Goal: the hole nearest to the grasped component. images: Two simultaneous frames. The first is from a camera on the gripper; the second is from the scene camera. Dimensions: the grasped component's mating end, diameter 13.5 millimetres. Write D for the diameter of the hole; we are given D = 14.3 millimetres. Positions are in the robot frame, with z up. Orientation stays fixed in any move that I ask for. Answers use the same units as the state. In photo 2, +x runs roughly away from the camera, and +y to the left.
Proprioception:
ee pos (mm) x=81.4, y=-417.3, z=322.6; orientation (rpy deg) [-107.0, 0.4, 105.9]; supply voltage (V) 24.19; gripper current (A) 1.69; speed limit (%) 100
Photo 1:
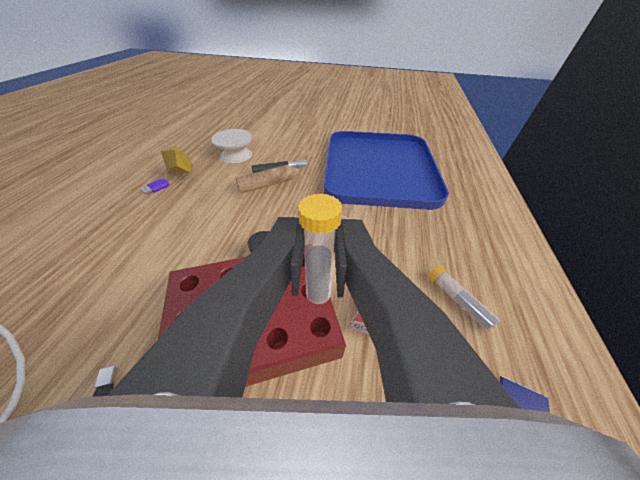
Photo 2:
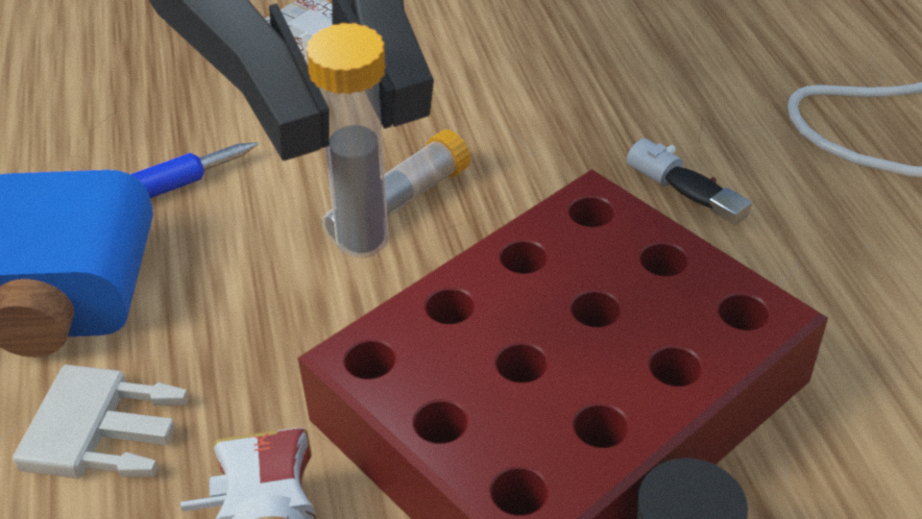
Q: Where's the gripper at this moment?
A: x=81.4, y=-417.3, z=322.6
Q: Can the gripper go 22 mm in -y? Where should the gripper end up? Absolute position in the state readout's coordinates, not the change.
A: x=81.4, y=-439.3, z=322.6
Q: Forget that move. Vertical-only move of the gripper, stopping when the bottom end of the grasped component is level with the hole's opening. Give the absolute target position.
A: x=81.4, y=-417.3, z=277.3
